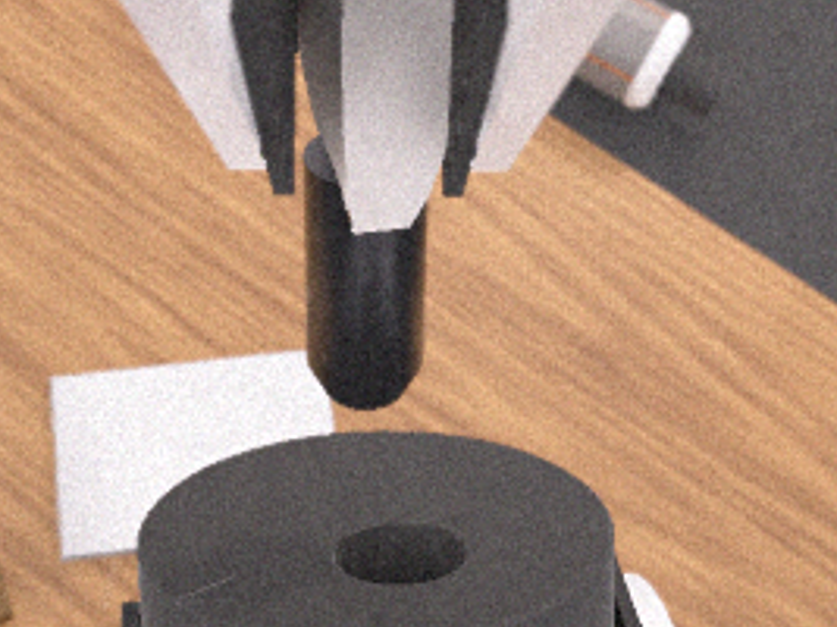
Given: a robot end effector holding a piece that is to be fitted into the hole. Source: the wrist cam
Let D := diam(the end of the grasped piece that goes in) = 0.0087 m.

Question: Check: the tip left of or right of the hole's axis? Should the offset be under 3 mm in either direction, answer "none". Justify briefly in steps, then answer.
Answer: Tip at (364, 384), hole at (400, 552)
Gap along the axis ≈ 12.3 mm
Pushed straight in, it lands at (368, 537)
Its miss has a component of 30.9 px left
Scale that way ≈ 13.23 px/mm
Offset = 30.9 / 13.23 = 2.3 mm
Final answer: none
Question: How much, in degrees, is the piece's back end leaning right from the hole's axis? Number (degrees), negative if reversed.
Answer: 2
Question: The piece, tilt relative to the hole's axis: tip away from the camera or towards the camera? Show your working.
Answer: If it were straight, the piece would be seen about 69° from end-on
It's seen about 52° from end-on
Its back end leans 69 - 52 = 17° towards the camera, so its tip points away from the camera
Final answer: Away
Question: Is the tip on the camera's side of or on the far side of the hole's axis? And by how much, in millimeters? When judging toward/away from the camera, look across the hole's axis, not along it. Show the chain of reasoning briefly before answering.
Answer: Tip at (364, 384), hole at (400, 552)
Gap along the axis ≈ 12.3 mm
Pushed straight in, it lands at (368, 537)
Its miss has a component of 15.0 px away from the camera
Scale that way ≈ 6.02 px/mm
Offset = 15.0 / 6.02 = 2.5 mm
Final answer: 2.5 mm to the far side
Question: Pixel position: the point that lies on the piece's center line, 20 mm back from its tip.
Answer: (366, 153)
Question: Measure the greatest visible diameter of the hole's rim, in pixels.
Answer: 131
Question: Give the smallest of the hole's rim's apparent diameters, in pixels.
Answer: 60
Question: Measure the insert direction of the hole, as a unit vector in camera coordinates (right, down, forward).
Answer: [0.02, 0.98, 0.20]
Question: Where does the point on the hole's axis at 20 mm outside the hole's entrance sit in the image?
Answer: (394, 296)
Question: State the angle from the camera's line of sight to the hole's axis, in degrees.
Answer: 64
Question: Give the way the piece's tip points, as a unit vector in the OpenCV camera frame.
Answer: [-0.01, 0.87, 0.49]
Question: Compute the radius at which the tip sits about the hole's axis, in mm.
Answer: 3.4
